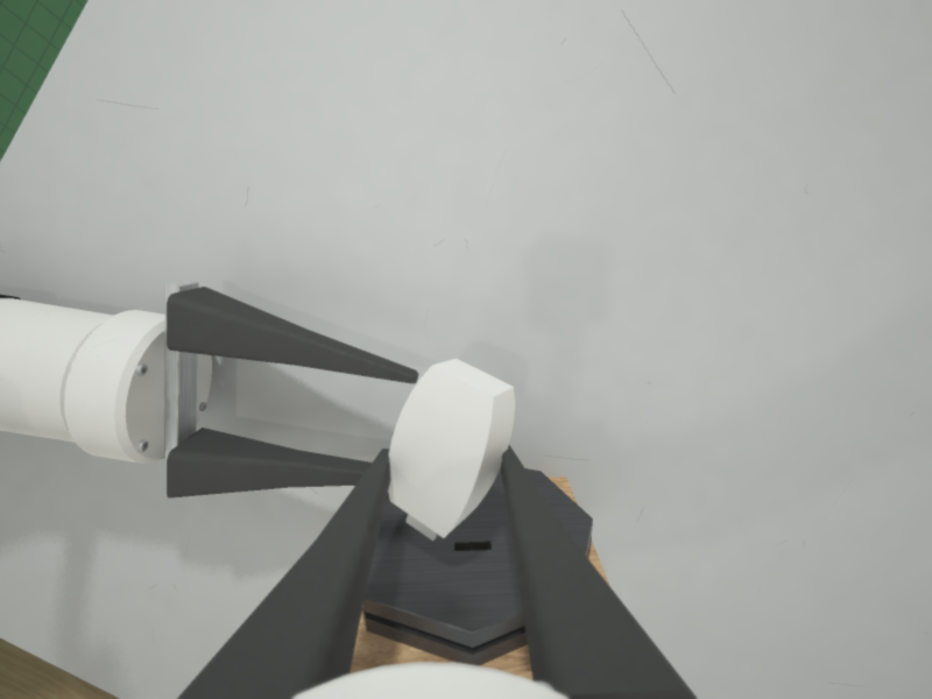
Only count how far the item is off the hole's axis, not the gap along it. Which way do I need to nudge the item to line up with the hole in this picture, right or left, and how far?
Right, 20.3 mm
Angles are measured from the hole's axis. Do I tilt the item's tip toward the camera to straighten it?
Yes.
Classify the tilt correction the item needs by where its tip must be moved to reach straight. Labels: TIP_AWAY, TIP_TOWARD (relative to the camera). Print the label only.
TIP_TOWARD
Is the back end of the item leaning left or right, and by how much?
Right, 18.8°
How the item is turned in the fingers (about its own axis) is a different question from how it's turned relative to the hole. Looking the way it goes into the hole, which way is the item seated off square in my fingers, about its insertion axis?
Clockwise
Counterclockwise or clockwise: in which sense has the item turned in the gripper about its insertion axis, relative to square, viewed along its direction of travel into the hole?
Clockwise
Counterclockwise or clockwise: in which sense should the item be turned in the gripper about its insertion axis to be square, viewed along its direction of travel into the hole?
Counterclockwise
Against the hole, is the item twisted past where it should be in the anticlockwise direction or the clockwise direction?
clockwise
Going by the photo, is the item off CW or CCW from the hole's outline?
It's off 31.0° CW.
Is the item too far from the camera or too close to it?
Too close to the camera, by 7.7 mm.
